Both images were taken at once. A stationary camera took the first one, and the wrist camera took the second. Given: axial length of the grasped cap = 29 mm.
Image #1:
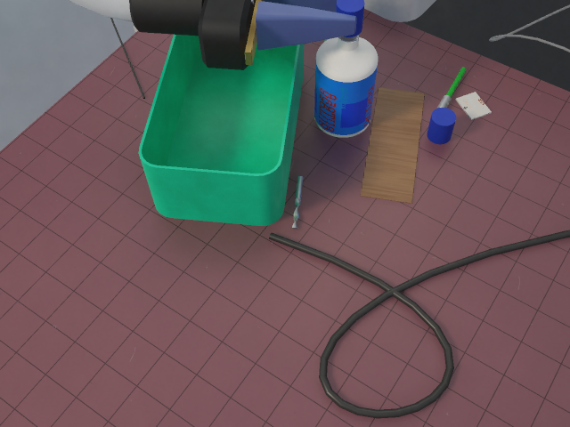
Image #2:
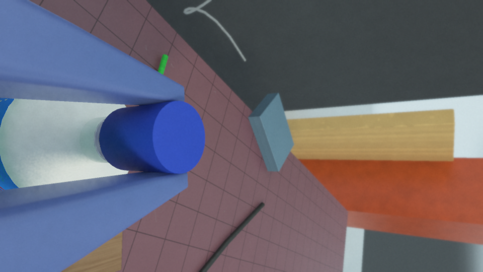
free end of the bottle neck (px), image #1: [348, 35]
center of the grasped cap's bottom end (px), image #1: [348, 28]
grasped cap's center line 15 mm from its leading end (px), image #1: [349, 15]
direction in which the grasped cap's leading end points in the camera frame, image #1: [0.03, 0.55, 0.83]
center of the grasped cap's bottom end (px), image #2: [128, 138]
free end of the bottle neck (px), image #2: [116, 139]
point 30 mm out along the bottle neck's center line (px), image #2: [168, 137]
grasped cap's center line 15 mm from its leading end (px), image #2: [154, 138]
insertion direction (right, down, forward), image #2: [-0.83, 0.03, 0.55]
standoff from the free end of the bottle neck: 8.0 mm
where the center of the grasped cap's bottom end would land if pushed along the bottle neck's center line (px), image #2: [115, 139]
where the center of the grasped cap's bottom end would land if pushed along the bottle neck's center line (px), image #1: [348, 35]
